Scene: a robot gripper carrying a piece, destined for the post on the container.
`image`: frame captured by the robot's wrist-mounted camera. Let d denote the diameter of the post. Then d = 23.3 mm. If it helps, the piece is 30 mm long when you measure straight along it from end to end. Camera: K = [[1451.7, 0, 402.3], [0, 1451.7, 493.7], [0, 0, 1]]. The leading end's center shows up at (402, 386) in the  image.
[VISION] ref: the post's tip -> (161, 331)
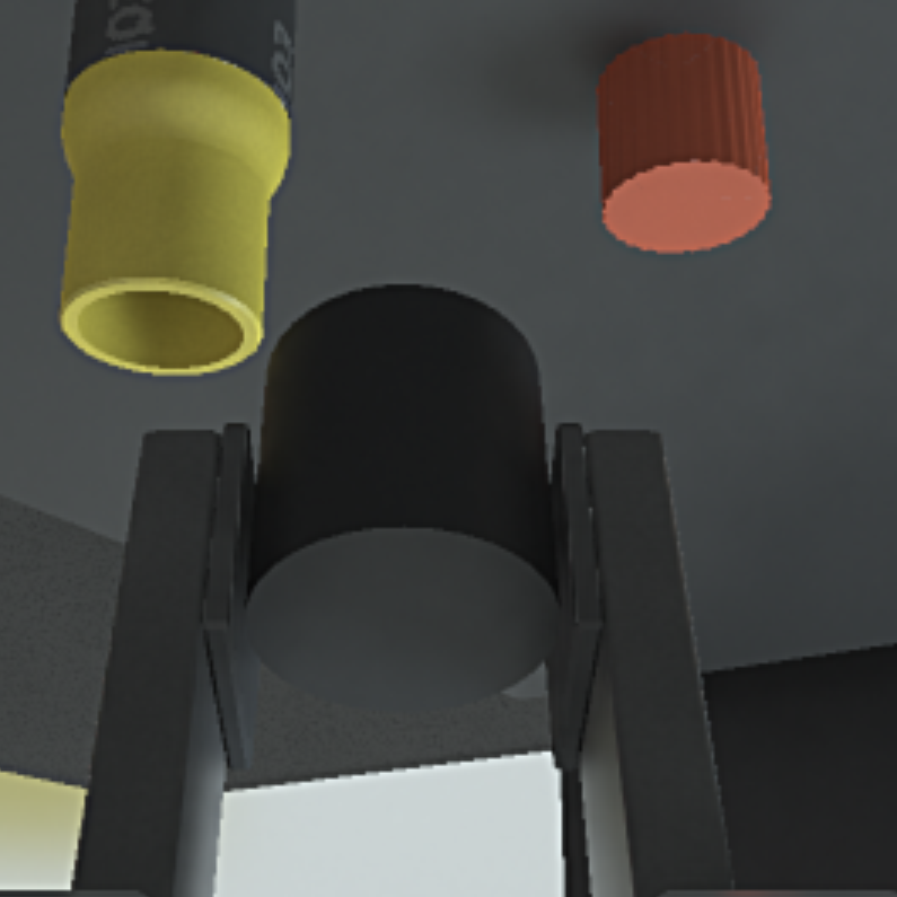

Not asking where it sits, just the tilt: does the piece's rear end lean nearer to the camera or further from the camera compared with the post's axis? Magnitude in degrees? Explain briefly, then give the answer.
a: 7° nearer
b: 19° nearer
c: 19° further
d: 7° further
If it were straight, the piece would be seen about 64° from end-on
It's seen about 45° from end-on
Its rear end leans 64 - 45 = 19° nearer to the camera, so its leading end points further from the camera
Final answer: b
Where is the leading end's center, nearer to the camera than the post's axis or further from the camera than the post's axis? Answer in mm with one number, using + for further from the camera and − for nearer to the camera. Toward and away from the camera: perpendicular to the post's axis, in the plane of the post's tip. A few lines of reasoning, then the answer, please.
Leading end at (402, 386), post at (161, 331)
Gap along the axis ≈ 15.2 mm
Pushed straight on, it lands at (404, 255)
Its miss has a component of 90.6 px nearer to the camera
Scale that way ≈ 4.48 px/mm
Offset = 90.6 / 4.48 = 20.2 mm
Final answer: -20.2
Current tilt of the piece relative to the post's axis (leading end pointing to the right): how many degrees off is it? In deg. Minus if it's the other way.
1
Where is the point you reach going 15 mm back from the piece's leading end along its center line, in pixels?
(402, 499)
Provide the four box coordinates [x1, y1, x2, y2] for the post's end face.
[63, 283, 257, 374]
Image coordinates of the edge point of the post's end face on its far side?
(165, 374)
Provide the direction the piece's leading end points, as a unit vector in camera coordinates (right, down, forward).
[0.00, -0.76, 0.65]
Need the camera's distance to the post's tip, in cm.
17.2 cm
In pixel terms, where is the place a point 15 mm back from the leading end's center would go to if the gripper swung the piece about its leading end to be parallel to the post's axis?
(401, 525)
